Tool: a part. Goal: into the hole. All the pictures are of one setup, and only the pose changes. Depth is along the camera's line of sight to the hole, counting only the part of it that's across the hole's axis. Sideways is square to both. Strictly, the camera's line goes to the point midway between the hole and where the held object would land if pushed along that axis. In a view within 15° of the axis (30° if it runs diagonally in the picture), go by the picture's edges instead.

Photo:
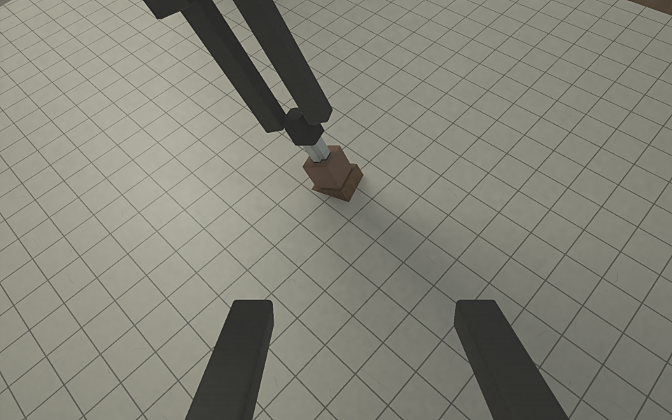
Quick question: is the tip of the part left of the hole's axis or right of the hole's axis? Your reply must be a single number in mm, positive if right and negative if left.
0.1
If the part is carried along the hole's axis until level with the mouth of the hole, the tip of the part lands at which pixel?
(321, 156)
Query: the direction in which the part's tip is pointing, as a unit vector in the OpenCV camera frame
[0.42, 0.63, 0.66]

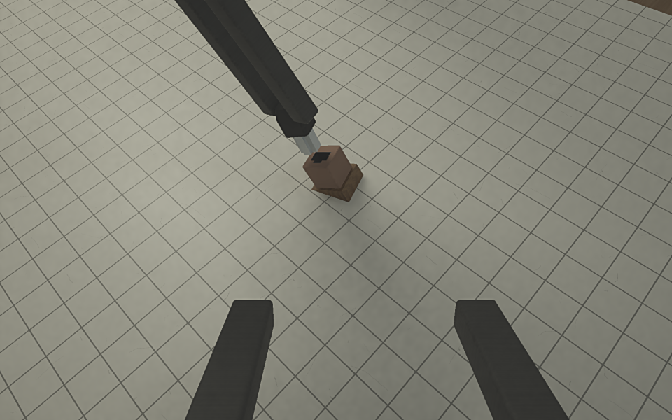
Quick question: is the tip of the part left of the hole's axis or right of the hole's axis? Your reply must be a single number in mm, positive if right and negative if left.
-2.6
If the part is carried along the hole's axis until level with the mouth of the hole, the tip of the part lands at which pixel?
(317, 157)
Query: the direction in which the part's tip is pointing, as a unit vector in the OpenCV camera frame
[0.37, 0.66, 0.65]

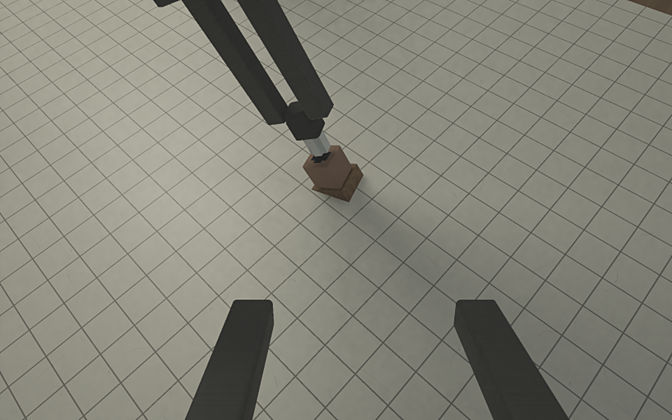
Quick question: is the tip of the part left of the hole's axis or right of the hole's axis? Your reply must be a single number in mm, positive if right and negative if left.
2.1
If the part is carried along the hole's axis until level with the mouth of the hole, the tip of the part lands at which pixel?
(324, 154)
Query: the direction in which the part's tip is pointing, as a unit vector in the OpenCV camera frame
[0.39, 0.62, 0.68]

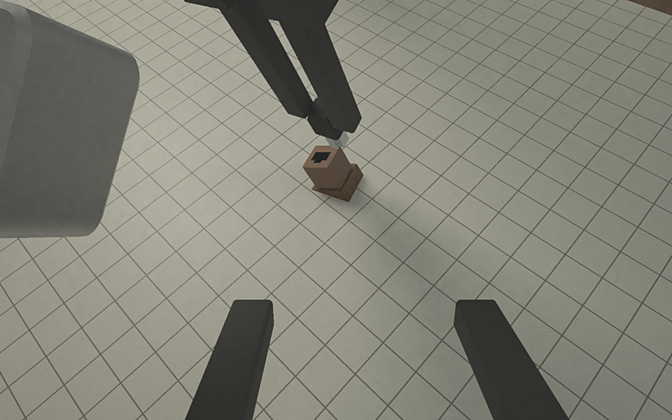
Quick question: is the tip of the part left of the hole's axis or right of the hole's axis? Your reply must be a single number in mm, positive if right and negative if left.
14.0
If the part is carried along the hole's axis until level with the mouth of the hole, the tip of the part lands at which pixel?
(343, 149)
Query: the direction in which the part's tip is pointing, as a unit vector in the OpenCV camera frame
[0.27, 0.36, 0.89]

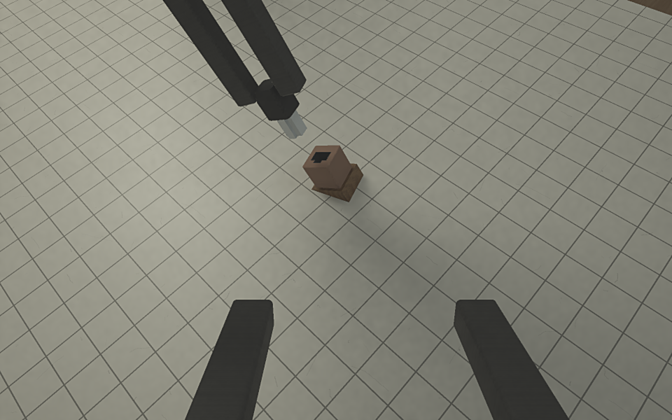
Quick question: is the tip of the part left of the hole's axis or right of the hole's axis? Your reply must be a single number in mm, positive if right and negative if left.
-4.4
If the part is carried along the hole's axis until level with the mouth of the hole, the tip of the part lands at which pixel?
(315, 160)
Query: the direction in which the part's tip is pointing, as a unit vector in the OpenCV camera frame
[0.43, 0.65, 0.63]

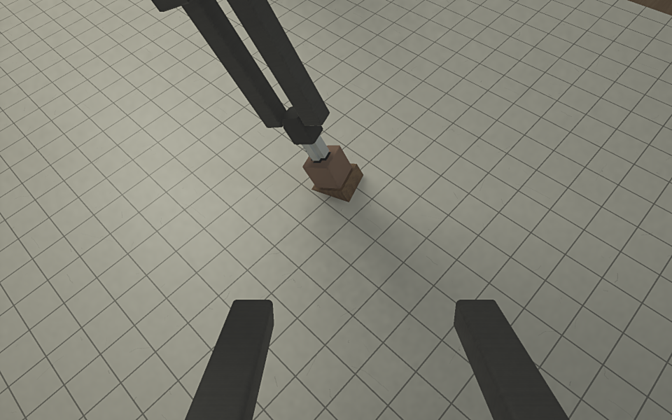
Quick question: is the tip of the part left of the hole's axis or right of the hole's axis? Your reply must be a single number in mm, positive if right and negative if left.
0.0
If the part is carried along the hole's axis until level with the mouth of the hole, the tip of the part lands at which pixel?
(320, 156)
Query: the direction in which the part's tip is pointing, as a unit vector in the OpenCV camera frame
[0.42, 0.62, 0.66]

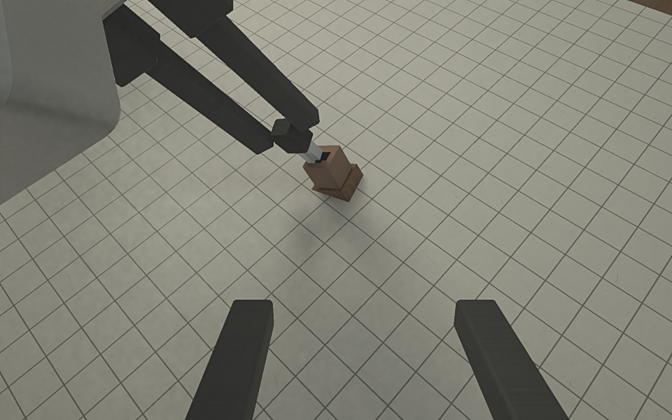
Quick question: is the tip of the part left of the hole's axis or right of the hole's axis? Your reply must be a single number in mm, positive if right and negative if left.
-3.3
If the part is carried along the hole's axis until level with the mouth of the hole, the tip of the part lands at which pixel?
(315, 157)
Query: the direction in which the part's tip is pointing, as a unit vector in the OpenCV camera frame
[0.51, 0.38, 0.77]
